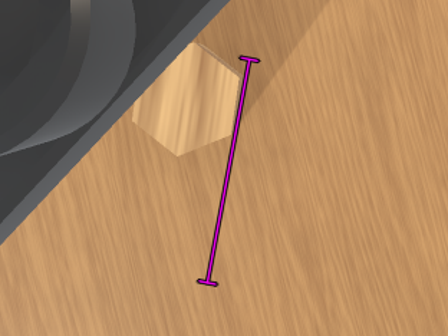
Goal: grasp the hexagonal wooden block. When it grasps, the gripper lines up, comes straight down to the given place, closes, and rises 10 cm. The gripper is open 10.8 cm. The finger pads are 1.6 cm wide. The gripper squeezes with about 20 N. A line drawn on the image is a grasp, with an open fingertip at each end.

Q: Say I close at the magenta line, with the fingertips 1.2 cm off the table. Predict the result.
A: A finger catches its edge, and pushes it aside.
